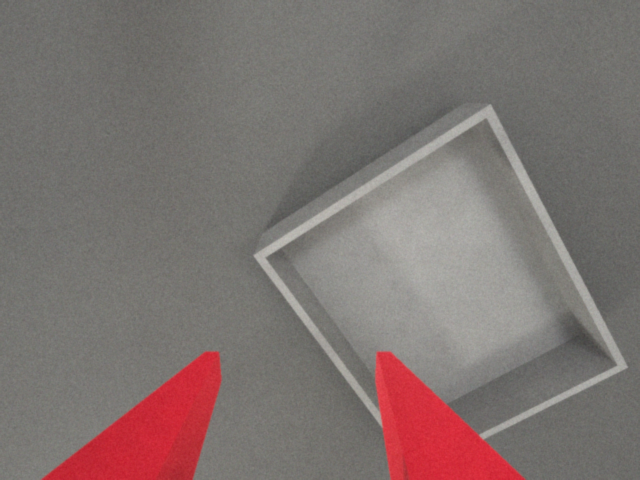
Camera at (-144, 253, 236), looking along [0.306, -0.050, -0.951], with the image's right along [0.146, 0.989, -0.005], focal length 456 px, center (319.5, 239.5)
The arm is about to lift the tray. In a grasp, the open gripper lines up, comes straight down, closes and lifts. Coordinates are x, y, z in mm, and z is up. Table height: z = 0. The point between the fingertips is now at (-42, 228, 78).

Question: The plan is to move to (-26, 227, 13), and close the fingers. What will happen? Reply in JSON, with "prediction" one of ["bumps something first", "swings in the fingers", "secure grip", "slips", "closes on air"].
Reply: {"prediction": "secure grip"}

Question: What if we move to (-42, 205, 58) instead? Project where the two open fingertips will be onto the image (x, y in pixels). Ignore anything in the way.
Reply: (180, 345) and (319, 344)

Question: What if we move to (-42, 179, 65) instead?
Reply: (116, 362) and (259, 361)

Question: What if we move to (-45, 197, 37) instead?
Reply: (175, 319) and (302, 318)

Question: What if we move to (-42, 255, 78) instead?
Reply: (287, 357) and (443, 357)
